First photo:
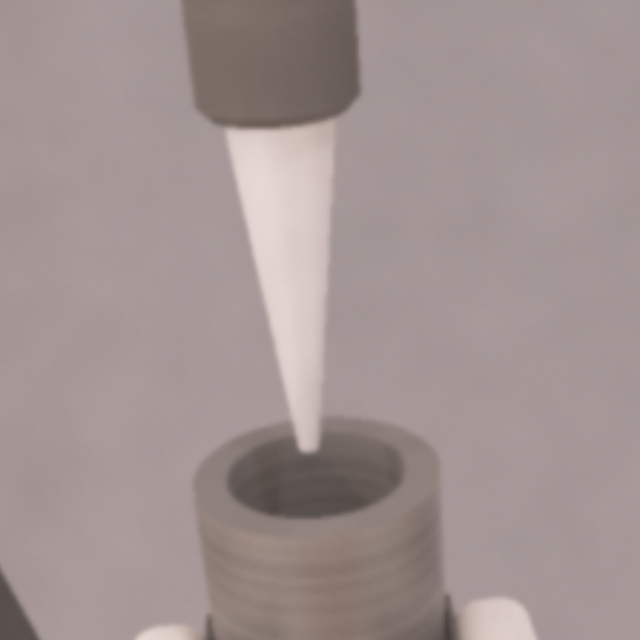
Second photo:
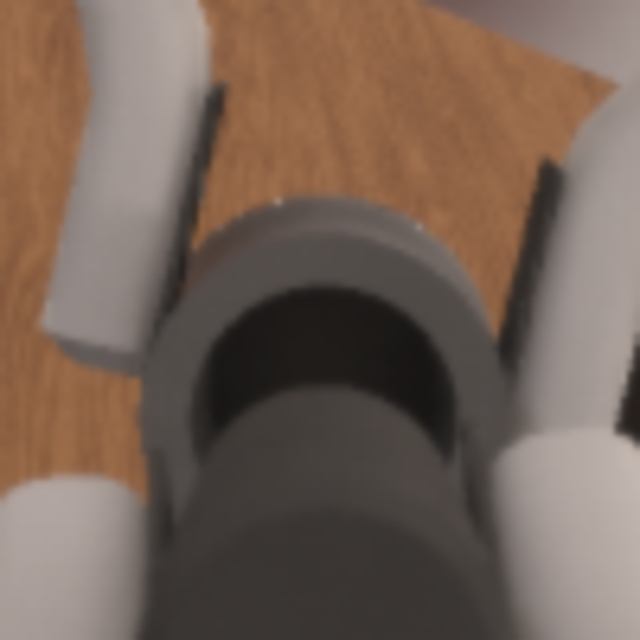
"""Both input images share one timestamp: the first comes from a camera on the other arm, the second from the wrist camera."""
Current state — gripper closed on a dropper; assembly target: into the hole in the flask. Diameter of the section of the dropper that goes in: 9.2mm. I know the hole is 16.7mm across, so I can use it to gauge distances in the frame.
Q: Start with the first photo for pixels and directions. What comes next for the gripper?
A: It's lined up and straight, so slide it straight in.
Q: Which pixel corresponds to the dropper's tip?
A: x=309, y=447
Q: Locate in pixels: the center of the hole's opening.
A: x=316, y=472
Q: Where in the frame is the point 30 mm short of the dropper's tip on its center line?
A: x=278, y=112
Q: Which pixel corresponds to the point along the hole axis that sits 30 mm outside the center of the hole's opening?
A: x=286, y=138
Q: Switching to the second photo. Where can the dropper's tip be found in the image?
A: x=322, y=461
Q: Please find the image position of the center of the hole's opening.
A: x=324, y=419
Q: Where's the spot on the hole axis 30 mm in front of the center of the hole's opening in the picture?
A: x=326, y=463
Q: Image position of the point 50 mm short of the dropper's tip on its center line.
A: x=324, y=563
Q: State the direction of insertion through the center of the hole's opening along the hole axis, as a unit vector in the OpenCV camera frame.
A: [-0.01, -0.06, 1.00]
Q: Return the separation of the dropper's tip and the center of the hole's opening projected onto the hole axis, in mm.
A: 1.4 mm
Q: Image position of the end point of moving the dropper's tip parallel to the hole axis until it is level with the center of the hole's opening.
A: x=322, y=459
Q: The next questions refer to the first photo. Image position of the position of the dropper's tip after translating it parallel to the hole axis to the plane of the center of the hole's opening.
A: x=310, y=460
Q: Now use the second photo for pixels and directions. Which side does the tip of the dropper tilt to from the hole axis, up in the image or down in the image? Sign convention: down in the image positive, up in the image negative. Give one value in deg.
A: 0
